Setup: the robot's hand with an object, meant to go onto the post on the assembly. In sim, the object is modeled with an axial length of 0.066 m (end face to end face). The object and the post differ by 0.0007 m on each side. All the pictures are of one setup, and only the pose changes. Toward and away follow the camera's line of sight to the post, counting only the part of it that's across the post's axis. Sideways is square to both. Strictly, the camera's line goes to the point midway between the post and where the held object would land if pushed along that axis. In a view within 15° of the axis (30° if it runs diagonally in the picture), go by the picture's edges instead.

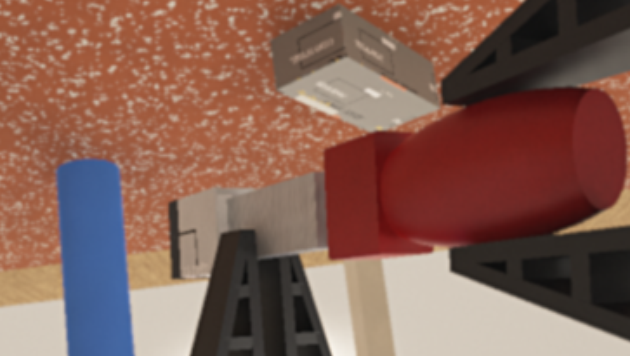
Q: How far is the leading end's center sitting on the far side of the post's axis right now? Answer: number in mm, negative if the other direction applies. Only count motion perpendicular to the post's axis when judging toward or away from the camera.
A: 0.0

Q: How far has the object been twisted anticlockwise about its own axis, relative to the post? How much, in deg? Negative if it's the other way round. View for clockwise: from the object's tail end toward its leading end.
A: 0

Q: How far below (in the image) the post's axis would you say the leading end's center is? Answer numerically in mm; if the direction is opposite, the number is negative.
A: 0.0
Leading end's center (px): [351, 204]

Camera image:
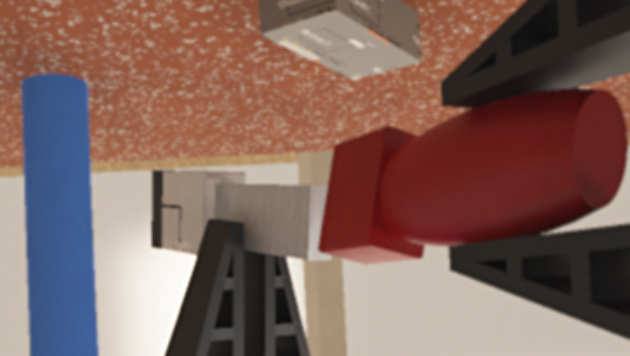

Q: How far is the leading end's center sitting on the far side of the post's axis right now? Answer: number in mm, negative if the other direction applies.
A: -1.4

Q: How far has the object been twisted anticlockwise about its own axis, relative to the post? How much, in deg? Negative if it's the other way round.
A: -14

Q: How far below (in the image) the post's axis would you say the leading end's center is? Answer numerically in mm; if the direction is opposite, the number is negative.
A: -4.6
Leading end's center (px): [351, 204]

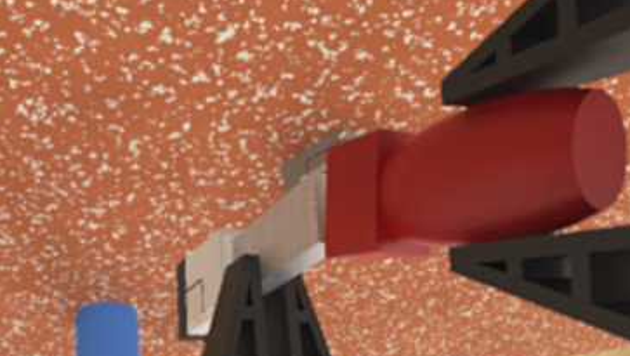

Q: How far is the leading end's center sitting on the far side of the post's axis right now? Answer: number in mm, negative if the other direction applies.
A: -1.8

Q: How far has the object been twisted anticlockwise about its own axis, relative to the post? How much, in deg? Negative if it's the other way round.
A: 2

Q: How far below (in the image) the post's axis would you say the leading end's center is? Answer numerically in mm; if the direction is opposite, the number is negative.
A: 2.4
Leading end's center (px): [351, 204]

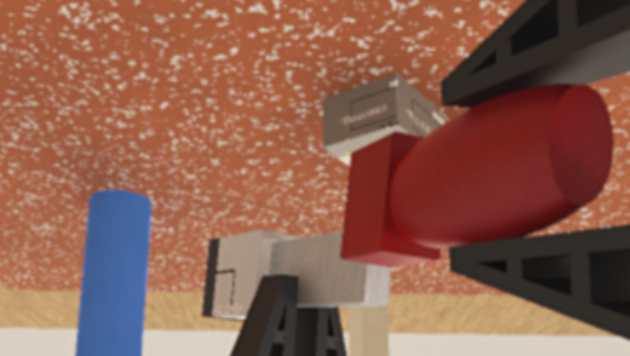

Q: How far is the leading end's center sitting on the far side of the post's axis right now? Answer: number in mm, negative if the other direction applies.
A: -2.0

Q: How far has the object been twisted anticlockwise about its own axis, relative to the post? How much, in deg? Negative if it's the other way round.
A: -1

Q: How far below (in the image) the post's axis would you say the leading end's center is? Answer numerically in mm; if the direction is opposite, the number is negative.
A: -12.8
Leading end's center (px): [372, 209]

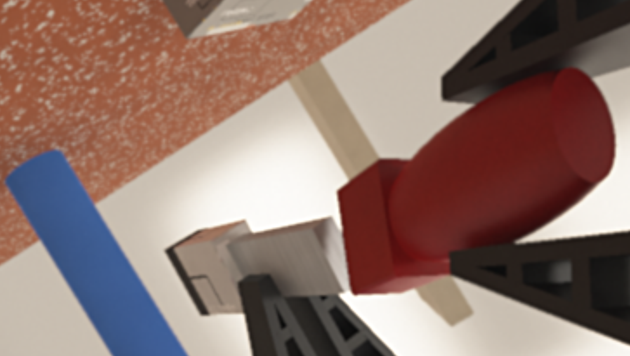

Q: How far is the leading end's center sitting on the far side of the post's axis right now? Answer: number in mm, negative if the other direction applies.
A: 0.5

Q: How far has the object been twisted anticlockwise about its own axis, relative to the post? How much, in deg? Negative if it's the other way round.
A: -28

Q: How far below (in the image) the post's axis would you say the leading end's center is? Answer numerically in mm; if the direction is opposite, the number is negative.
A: -2.0
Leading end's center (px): [369, 241]

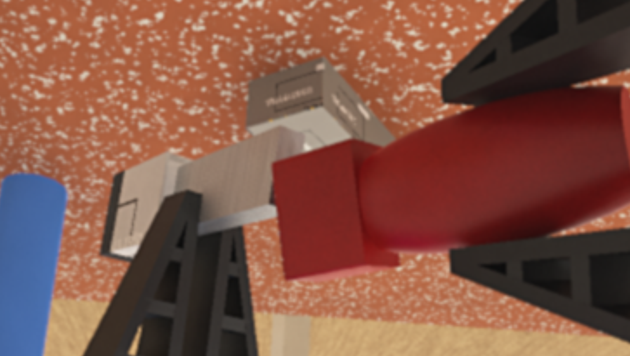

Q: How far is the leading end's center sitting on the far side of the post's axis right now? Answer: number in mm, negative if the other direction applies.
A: -4.0

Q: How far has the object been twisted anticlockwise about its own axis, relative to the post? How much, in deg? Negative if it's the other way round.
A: 14

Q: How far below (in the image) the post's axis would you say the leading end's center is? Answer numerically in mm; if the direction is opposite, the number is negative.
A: 11.5
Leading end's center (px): [296, 223]

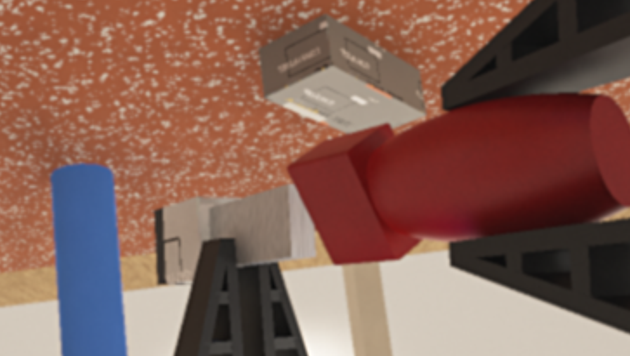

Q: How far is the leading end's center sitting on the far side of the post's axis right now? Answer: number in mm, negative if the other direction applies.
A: -3.9

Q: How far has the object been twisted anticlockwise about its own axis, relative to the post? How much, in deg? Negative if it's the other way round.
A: 30

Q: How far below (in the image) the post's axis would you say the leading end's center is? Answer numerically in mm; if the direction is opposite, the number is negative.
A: -2.5
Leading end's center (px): [329, 203]

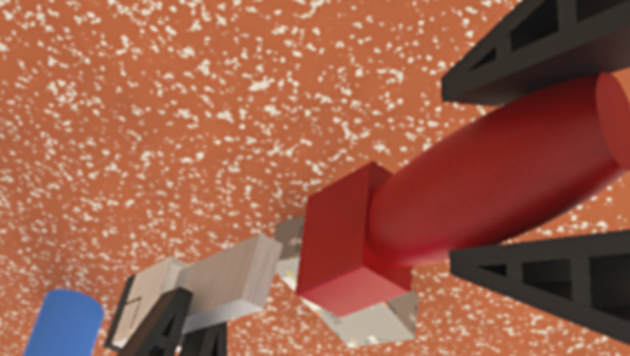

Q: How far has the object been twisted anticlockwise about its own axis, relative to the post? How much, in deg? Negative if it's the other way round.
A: 2

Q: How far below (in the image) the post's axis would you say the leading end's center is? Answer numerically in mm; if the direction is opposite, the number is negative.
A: 1.8
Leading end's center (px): [324, 256]
